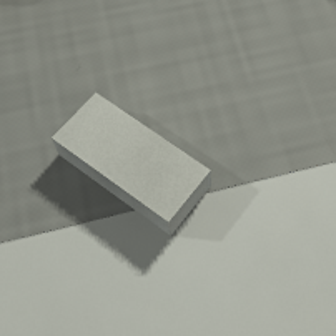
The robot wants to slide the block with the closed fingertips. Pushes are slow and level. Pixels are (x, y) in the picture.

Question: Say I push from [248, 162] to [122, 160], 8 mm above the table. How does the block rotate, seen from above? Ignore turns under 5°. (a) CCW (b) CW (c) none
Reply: b
